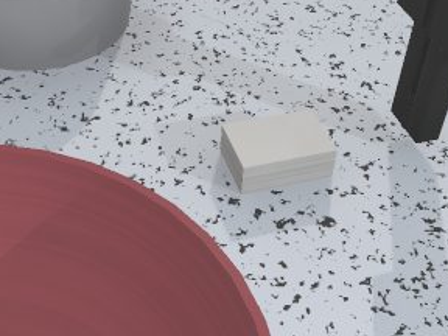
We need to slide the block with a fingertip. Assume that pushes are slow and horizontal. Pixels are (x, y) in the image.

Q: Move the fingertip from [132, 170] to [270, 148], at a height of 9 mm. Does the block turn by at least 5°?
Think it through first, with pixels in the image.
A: In the image, it goes mostly right.
The center of mass is at [277, 150].
The push's line passes through the center of mass.
Pushing right, through the center of mass, slides it with almost no turn.
Answer: No.
